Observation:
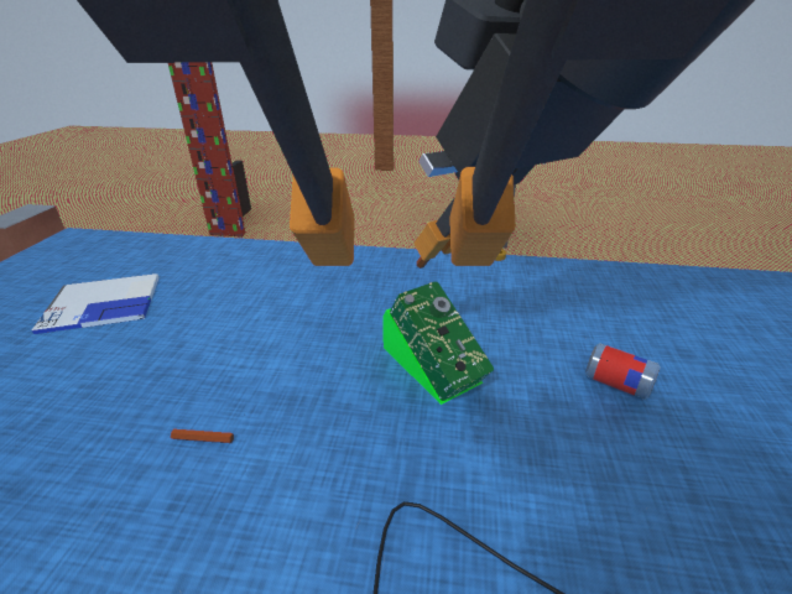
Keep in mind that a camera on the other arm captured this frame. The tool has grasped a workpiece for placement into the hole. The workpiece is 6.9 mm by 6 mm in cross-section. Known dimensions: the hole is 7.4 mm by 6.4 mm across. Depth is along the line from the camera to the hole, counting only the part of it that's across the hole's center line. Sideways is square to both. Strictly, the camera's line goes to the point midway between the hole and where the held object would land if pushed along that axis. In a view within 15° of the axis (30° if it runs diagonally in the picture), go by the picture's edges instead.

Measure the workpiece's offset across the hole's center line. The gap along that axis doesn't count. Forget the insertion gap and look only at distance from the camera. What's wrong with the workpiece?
Too far from the camera.
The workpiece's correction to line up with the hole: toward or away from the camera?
Toward
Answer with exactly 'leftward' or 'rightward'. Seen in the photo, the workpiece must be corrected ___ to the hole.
rightward
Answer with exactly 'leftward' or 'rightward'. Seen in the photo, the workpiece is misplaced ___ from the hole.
leftward
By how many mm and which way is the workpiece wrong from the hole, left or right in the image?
28.8 mm left
